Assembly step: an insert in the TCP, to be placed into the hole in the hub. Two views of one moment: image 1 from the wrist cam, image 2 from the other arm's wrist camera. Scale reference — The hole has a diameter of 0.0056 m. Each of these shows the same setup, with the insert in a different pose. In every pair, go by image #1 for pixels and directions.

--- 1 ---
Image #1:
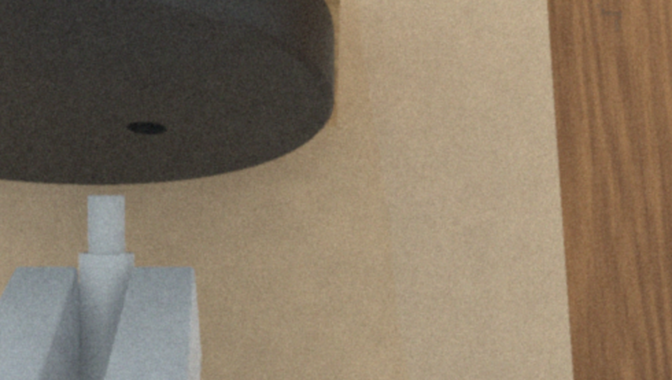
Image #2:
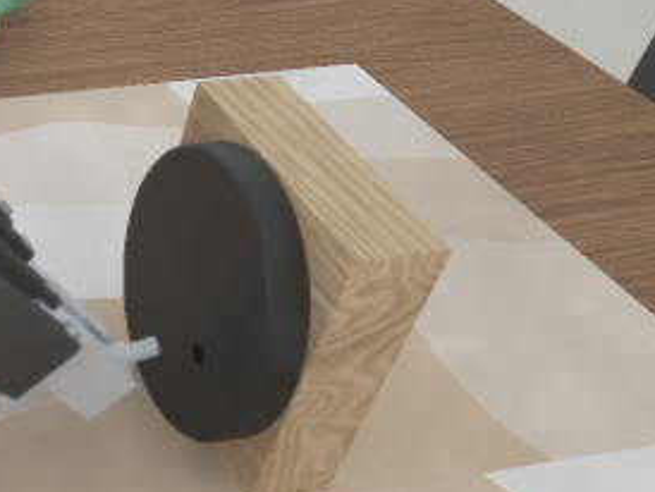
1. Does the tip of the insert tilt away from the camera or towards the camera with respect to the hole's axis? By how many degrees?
towards, 15°
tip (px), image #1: (106, 195)
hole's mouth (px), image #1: (146, 128)
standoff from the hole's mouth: 9.6 mm

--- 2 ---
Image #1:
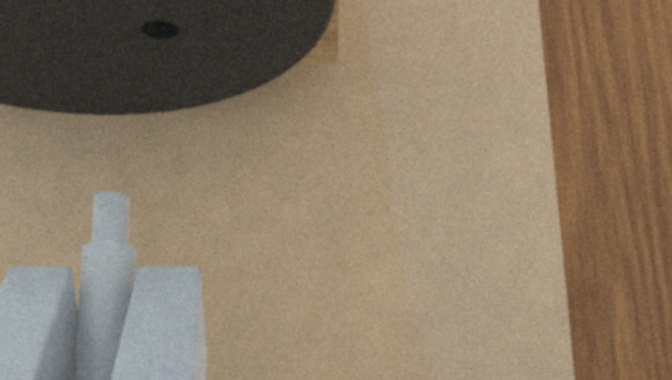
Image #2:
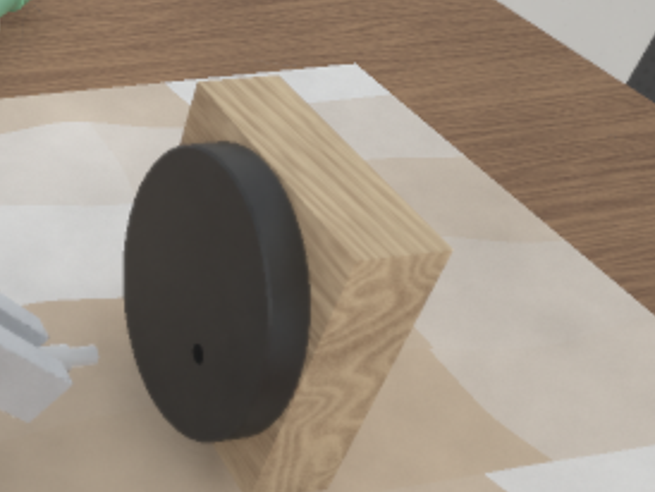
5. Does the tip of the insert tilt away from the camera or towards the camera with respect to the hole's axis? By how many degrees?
away, 1°
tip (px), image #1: (111, 197)
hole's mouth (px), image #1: (160, 29)
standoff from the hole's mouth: 26.0 mm

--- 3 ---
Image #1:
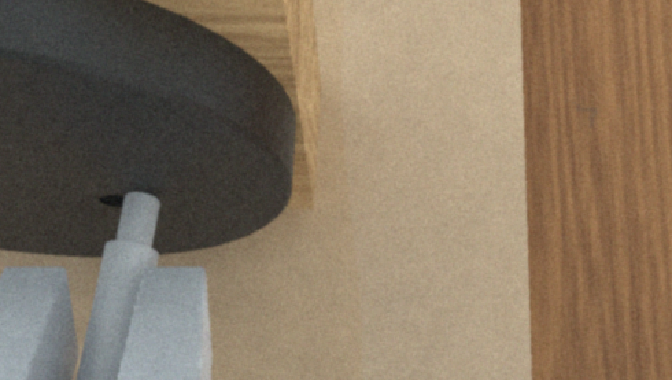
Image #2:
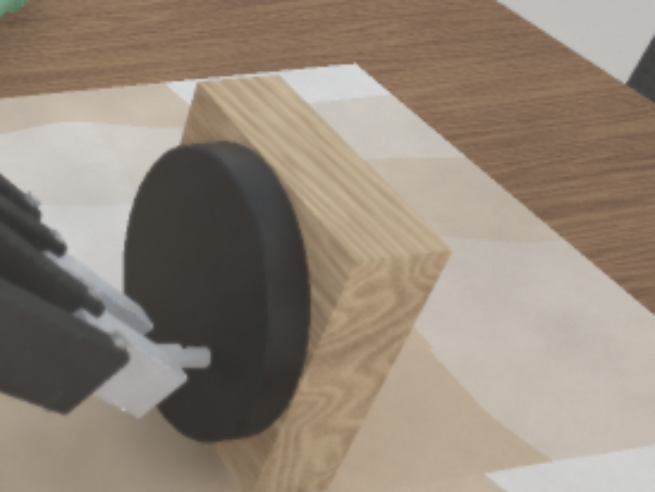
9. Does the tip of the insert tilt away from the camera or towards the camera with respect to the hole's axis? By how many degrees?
away, 1°
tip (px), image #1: (142, 198)
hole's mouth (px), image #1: (117, 201)
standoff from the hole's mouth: 0.4 mm

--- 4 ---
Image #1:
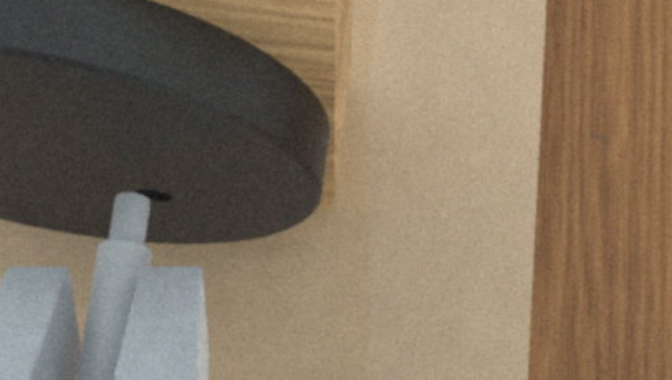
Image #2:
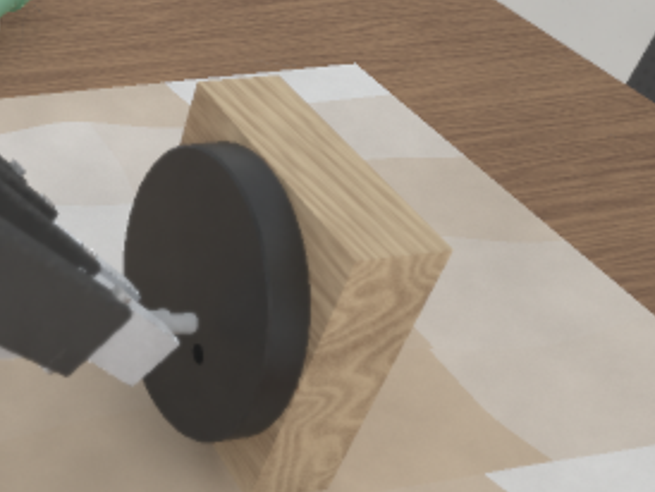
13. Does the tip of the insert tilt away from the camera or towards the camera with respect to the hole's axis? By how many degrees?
away, 7°
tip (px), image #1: (133, 199)
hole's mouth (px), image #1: (154, 195)
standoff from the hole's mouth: 4.2 mm

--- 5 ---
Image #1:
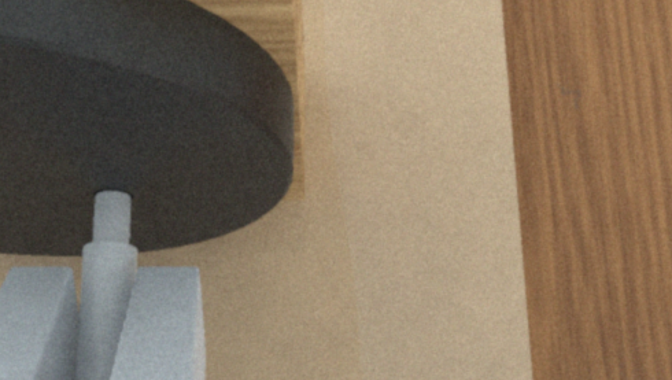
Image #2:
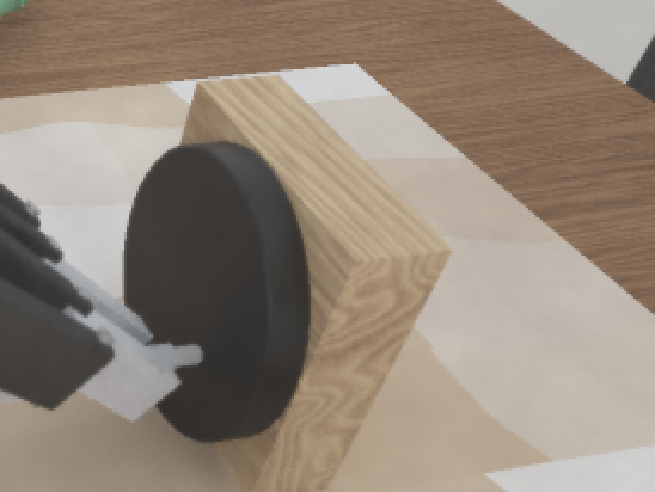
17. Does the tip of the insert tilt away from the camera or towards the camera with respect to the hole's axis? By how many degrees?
0°
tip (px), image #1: (113, 196)
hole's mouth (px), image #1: (113, 195)
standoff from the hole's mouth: 0.1 mm
